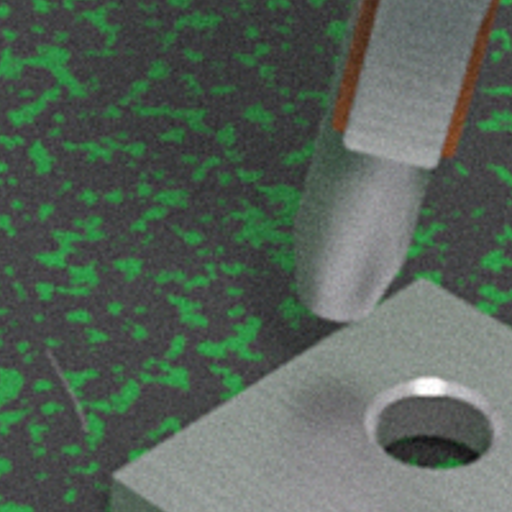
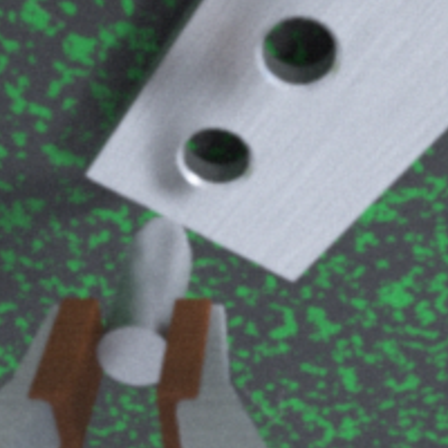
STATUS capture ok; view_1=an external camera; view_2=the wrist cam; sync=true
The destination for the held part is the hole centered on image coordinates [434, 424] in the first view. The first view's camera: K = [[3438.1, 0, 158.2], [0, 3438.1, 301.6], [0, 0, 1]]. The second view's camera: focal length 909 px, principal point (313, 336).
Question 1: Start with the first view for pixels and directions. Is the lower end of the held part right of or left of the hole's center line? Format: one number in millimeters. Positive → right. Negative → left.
-10.9
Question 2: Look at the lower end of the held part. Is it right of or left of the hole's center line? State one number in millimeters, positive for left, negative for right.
10.9
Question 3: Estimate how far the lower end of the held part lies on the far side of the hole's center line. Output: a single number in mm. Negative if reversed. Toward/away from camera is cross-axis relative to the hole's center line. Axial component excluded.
10.7
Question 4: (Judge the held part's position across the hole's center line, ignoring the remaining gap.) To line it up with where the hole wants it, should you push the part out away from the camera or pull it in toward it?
Pull in
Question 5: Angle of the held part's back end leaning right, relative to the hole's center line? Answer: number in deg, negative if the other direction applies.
10
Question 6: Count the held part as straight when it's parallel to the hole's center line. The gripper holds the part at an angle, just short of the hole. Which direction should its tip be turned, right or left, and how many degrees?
Right, 10 degrees
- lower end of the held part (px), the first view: (335, 295)
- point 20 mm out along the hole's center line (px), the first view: (446, 267)
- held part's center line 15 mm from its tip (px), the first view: (366, 181)
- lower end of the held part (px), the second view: (164, 236)
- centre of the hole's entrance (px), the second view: (215, 160)
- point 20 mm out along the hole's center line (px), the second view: (206, 235)
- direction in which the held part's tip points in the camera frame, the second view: [0.00, -0.63, 0.78]
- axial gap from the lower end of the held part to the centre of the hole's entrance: 7.4 mm
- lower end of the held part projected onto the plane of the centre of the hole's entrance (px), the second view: (168, 209)
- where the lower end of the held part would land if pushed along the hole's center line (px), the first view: (332, 351)
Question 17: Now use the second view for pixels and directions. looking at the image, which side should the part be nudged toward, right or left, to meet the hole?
right
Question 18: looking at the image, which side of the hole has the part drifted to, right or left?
left
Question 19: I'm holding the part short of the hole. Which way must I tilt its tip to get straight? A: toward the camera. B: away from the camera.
A
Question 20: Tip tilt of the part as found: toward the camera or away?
As found, the tip is tilted 10° away from the camera.
